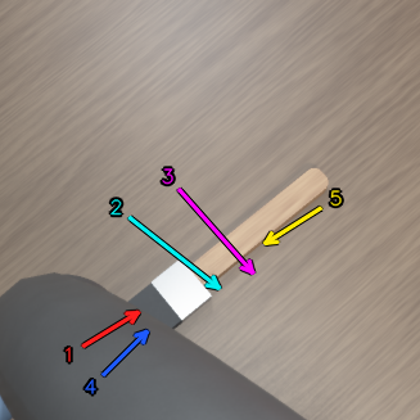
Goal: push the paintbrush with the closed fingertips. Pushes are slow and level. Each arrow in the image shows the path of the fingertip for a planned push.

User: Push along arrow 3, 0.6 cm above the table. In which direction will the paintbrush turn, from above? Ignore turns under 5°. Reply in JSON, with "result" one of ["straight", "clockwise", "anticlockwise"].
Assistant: {"result": "clockwise"}
